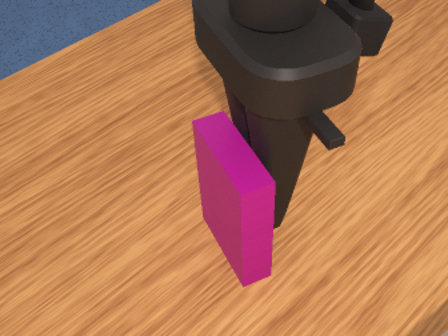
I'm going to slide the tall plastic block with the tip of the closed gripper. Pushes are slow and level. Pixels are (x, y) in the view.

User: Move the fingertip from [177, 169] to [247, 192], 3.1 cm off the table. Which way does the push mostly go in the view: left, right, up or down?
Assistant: right

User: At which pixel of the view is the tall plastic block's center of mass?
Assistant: [233, 202]

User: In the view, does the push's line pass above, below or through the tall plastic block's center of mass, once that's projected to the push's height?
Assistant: Above it

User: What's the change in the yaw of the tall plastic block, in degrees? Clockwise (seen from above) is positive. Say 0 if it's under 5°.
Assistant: 39
